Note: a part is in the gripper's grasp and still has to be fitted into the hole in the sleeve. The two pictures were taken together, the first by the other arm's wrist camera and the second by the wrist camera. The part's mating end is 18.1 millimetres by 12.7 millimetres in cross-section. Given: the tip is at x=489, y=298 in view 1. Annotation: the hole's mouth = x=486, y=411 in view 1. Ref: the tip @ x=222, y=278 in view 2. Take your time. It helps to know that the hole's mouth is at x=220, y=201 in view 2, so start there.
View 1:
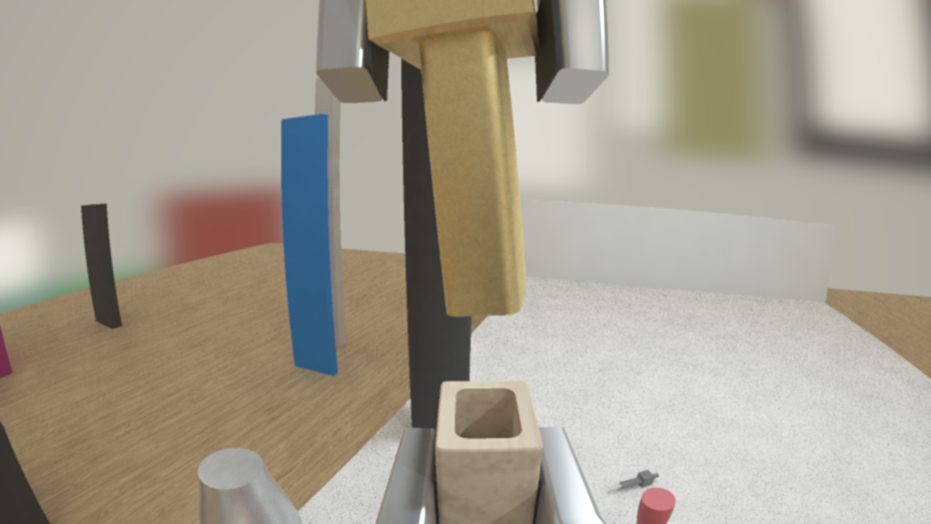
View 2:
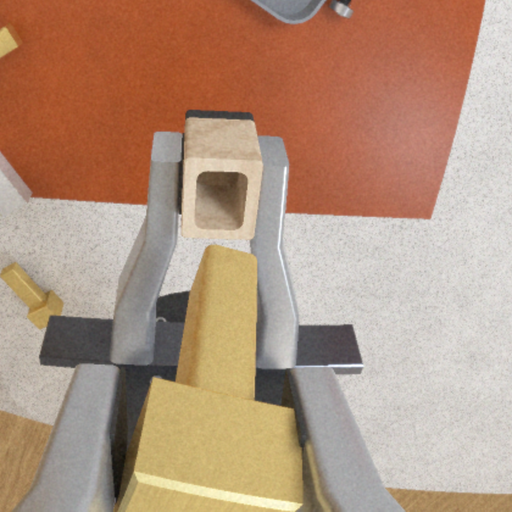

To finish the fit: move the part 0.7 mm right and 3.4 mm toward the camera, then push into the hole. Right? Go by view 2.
No. Swing the part's back end 5.2 degrees right and 3.1 degrees away from the camera, pivoting on its tip. Twist it 12.0 degrees counterclockwise, as seen from its back end. Then make that move, and guide it straight in.
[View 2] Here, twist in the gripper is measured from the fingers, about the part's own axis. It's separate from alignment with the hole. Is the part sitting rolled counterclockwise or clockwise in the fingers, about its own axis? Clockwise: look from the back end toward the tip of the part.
clockwise
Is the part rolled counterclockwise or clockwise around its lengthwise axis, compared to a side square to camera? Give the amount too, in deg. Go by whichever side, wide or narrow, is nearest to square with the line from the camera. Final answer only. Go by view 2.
12.5 degrees clockwise
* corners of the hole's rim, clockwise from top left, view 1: x=455, y=388, x=514, y=387, x=523, y=437, x=453, y=438
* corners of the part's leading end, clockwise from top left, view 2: x=207, y=241, x=259, y=255, x=236, y=311, x=187, y=298
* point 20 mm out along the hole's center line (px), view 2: x=223, y=247
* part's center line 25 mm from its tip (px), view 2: x=215, y=353
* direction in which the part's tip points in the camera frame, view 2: [0.11, -0.46, 0.88]
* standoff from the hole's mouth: 27.4 mm
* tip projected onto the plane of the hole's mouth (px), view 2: x=218, y=212
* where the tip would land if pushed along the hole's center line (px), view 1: x=486, y=420
